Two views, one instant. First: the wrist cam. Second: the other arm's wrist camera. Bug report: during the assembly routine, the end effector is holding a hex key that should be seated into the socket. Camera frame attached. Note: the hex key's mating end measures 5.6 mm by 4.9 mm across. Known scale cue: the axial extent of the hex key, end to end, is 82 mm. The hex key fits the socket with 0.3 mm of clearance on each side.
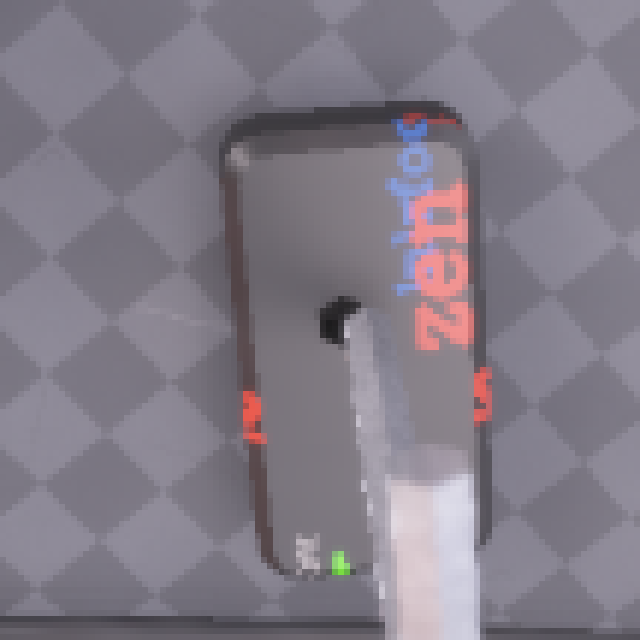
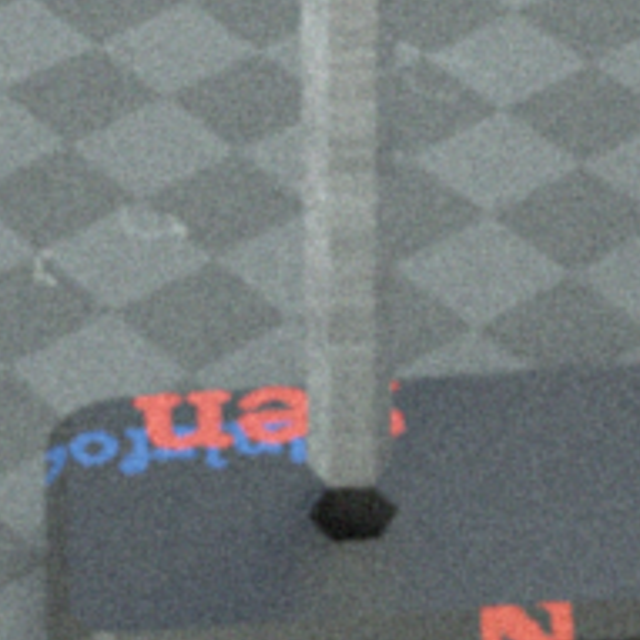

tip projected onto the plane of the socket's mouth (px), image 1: (365, 320)
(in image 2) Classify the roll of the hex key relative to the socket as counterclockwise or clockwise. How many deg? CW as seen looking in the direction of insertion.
0°
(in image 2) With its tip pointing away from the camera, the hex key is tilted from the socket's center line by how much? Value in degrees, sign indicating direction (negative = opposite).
1
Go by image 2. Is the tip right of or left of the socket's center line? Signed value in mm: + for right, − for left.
0
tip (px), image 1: (367, 329)
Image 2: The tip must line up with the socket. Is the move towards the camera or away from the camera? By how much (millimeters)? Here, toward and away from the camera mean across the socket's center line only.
2 mm towards
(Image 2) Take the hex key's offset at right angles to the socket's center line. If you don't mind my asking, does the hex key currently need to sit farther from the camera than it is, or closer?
closer
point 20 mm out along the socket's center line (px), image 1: (360, 402)
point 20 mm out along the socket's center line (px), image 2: (343, 284)
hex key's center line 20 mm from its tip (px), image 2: (349, 235)
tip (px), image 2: (349, 464)
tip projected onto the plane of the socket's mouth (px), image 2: (350, 491)
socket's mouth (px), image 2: (353, 513)
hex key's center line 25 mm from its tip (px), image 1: (386, 441)
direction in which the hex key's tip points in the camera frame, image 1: [-0.09, -0.46, 0.88]
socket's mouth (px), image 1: (344, 322)
